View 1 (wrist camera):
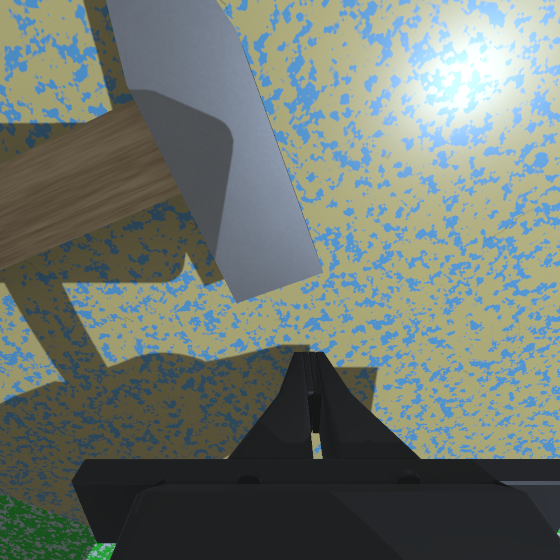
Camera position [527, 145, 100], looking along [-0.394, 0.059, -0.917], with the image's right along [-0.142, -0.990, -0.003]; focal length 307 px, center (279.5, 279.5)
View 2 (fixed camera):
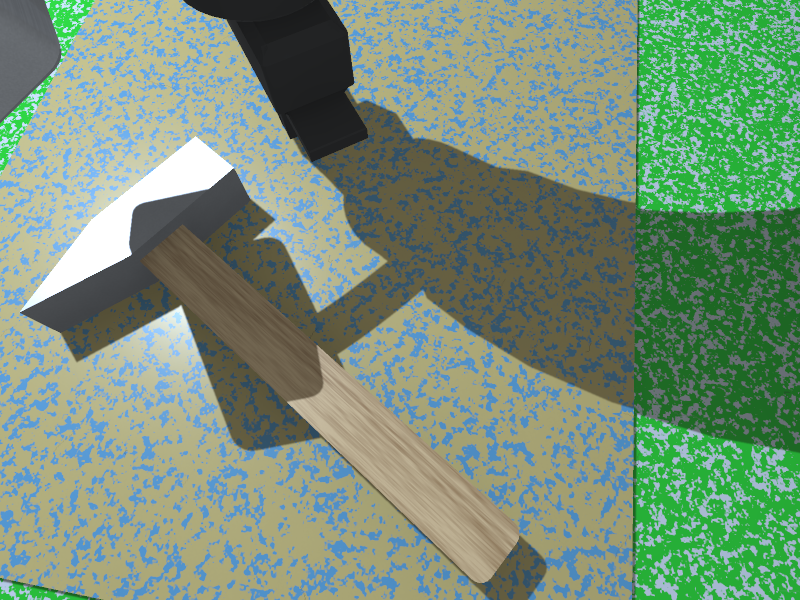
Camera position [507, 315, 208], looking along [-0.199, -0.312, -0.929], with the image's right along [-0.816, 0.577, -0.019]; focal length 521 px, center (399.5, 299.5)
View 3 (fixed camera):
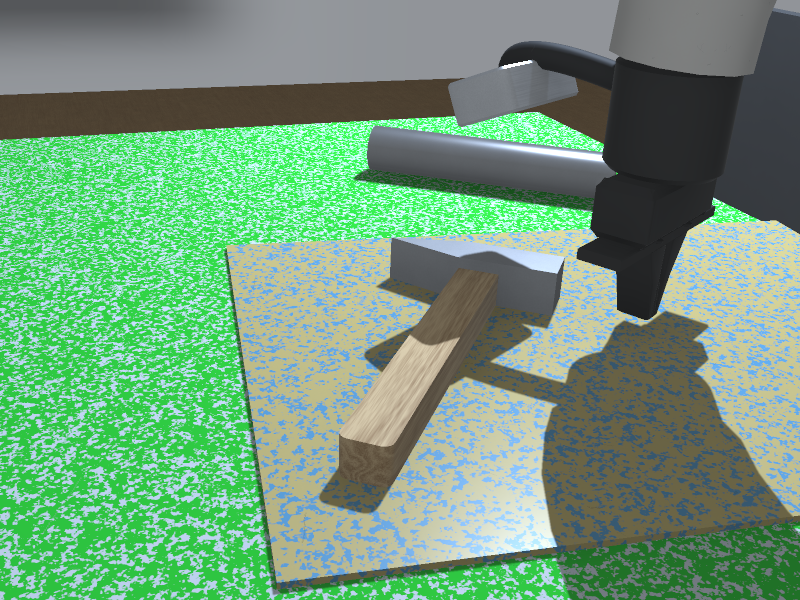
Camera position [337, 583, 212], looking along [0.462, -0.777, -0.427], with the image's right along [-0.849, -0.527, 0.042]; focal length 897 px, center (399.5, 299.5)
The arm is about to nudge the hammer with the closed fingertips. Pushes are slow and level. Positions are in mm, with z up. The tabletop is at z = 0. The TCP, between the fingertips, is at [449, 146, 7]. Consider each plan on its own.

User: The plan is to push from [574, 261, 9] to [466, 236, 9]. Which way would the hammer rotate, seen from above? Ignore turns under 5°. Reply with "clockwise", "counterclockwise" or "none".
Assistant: counterclockwise

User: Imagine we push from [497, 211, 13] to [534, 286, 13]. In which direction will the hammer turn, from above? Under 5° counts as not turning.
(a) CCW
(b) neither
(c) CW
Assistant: c

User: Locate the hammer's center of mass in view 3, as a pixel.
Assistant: [483, 281]
